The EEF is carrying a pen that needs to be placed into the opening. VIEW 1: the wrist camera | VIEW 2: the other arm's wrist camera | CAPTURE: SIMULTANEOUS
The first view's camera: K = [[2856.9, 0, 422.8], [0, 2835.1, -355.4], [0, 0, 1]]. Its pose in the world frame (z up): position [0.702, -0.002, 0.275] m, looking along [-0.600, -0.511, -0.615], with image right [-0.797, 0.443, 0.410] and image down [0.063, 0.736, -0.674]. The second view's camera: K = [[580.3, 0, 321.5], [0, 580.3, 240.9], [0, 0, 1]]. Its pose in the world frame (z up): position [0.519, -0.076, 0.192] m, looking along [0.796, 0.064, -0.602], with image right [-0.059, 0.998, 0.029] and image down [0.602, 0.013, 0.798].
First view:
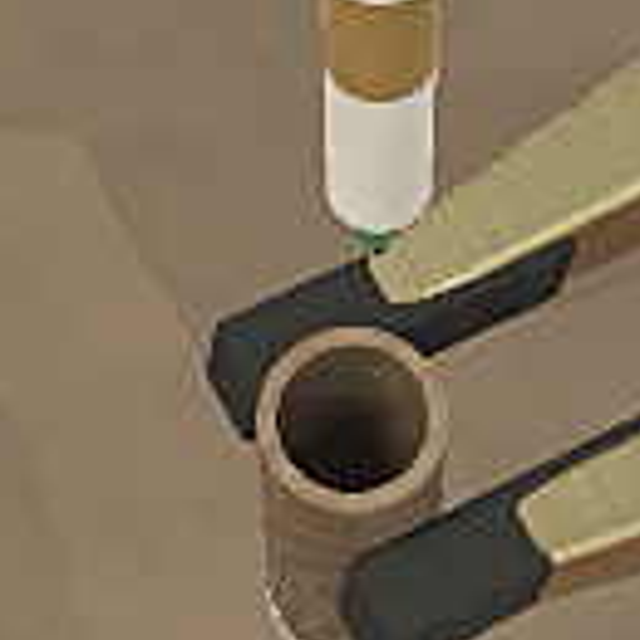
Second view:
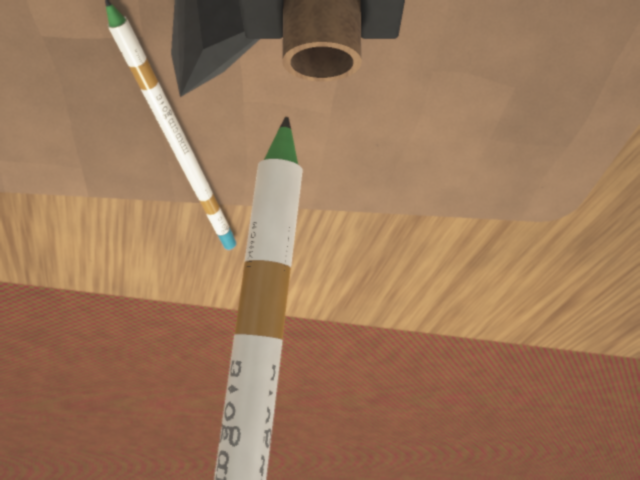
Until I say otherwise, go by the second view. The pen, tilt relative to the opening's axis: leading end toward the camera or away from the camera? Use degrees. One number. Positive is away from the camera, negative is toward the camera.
3
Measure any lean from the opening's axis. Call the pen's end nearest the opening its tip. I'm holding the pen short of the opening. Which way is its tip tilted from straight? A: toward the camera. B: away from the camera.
B
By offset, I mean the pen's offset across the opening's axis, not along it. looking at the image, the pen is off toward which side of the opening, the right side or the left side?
the left side
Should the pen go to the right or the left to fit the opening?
It should go to the right.
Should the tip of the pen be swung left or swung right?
It should be swung left.
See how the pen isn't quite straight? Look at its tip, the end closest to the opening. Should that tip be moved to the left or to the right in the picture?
Left
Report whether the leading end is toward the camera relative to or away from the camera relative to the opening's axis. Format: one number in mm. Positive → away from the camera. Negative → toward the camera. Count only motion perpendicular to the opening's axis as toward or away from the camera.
-5.2
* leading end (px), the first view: [378, 251]
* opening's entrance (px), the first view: [352, 417]
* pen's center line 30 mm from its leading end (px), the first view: [380, 15]
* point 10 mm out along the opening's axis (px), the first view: [352, 368]
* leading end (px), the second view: [286, 117]
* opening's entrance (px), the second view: [321, 63]
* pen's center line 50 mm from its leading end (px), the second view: [246, 431]
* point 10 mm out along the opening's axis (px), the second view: [321, 115]
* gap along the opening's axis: 12.8 mm
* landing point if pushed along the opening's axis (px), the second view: [287, 47]
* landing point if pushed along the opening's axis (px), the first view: [376, 319]
